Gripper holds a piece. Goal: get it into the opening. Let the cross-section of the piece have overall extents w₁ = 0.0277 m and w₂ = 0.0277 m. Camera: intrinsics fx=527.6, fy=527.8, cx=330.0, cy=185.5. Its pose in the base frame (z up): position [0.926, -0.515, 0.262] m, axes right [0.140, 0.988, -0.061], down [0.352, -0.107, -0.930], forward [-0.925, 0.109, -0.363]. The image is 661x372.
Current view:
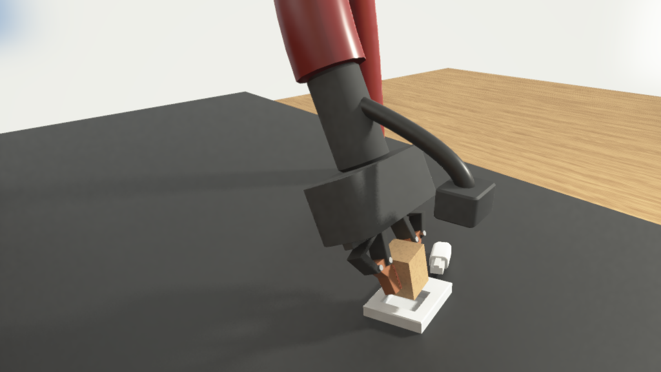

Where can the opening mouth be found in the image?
(405, 296)
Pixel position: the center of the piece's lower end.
(406, 286)
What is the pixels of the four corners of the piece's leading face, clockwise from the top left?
(399, 273), (428, 280), (414, 300), (384, 292)
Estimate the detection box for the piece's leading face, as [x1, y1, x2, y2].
[384, 273, 428, 300]
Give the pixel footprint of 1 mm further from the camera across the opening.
0.7
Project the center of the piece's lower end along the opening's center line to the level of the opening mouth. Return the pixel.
(406, 295)
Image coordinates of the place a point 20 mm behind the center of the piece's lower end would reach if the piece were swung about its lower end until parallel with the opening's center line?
(406, 265)
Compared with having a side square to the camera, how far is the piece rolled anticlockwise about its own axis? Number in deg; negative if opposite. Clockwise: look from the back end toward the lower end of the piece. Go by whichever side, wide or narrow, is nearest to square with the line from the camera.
-32
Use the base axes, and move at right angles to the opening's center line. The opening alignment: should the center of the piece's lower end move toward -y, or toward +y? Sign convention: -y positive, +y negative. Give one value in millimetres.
+1
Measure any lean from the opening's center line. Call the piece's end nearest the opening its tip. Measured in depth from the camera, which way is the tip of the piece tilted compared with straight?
Away from the camera
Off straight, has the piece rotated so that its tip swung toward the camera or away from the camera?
Away from the camera
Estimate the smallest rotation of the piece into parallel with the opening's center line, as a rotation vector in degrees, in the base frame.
[-8, -4, 0]
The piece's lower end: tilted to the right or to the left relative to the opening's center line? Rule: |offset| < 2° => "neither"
right
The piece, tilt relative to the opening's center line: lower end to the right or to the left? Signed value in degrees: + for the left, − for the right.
-7
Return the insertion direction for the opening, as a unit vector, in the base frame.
[0.00, 0.00, -1.00]
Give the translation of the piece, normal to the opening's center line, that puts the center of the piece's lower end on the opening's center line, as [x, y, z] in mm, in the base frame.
[1.2, -1.2, 0.0]
